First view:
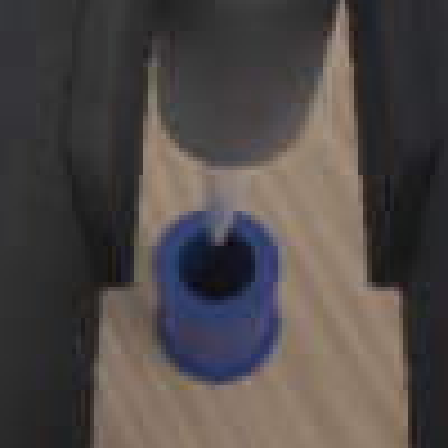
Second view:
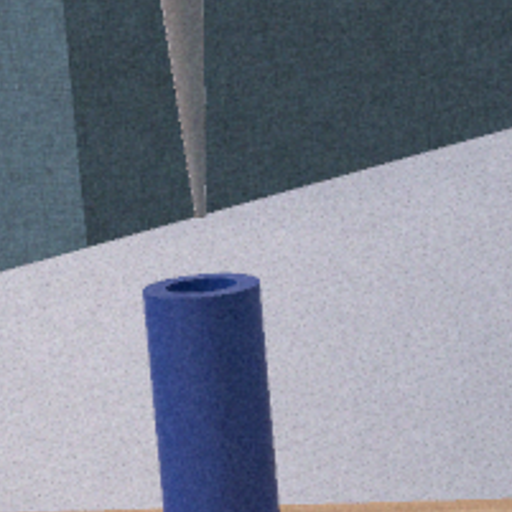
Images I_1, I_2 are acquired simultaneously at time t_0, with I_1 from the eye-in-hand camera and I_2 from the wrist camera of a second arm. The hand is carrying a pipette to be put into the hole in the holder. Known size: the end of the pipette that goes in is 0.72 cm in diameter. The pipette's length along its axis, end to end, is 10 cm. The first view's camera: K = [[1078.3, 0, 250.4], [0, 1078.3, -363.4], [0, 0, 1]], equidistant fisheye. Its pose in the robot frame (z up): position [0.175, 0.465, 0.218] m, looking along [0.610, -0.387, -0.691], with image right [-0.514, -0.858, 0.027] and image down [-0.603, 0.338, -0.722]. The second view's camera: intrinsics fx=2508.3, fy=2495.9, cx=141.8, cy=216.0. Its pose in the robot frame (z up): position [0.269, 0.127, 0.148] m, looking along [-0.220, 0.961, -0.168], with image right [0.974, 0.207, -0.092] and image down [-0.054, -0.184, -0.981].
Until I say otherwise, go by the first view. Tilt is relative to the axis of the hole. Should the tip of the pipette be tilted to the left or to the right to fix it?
The tip should be tilted to the right.
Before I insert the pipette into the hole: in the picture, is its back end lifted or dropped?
Lifted
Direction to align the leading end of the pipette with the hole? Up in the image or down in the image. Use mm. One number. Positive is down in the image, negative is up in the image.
1.1
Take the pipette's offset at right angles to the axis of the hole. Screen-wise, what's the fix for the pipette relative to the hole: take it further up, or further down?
Take it further down on the screen.
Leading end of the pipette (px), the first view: (217, 238)
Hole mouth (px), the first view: (216, 265)
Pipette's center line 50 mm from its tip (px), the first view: (238, 57)
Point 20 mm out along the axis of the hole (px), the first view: (216, 225)
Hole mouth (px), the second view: (201, 285)
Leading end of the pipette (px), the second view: (200, 216)
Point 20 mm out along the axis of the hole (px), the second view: (187, 138)
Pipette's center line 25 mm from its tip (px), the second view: (184, 31)
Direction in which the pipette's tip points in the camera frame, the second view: [0.09, 0.97, 0.22]
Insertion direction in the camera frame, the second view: [0.09, 0.98, 0.17]
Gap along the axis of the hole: 9.5 mm
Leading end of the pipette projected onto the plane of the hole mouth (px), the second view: (206, 285)
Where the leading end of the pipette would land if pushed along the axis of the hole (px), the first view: (217, 256)
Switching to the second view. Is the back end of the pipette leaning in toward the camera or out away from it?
toward
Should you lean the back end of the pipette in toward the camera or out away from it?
away
